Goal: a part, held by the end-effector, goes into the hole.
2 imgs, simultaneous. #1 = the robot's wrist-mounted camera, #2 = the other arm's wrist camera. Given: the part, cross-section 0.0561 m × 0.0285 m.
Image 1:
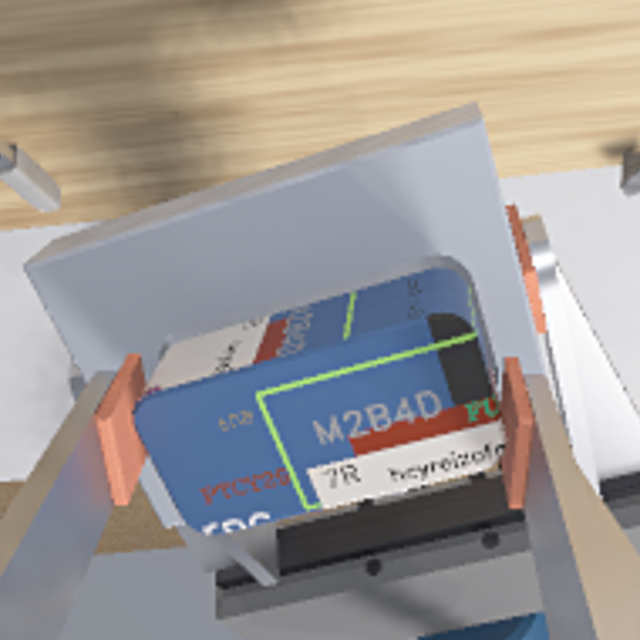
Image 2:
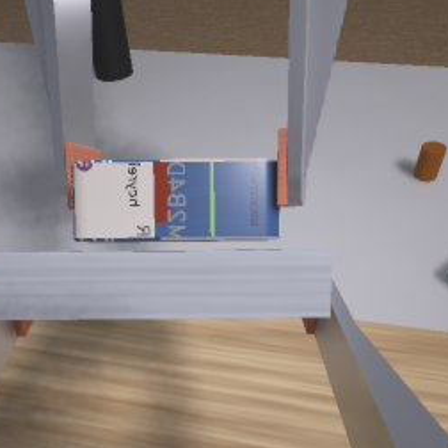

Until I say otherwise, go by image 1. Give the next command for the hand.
It's lined up and straight, so slide it straight in.
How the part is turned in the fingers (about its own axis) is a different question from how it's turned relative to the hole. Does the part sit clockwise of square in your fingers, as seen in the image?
No
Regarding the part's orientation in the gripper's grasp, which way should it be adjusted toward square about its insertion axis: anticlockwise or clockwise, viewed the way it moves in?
Clockwise
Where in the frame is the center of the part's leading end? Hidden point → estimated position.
(329, 375)
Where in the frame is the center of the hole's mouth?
(329, 369)
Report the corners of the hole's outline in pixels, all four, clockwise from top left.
(148, 338), (463, 245), (506, 400), (215, 475)
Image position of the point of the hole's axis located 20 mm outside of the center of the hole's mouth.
(319, 424)
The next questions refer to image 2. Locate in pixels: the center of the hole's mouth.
(178, 250)
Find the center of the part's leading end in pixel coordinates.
(179, 241)
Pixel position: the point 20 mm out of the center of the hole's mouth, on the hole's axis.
(177, 181)
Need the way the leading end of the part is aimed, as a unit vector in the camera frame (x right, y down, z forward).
[0.01, 1.00, 0.08]
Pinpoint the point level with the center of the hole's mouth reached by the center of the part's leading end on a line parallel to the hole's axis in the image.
(179, 250)
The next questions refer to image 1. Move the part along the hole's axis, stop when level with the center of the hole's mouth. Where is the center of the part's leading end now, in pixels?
(330, 368)
